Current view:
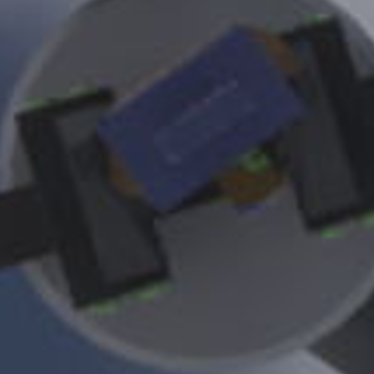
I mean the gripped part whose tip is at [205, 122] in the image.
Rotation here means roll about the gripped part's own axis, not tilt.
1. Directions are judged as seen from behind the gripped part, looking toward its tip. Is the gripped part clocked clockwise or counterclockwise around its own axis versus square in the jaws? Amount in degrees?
Clockwise, 18°
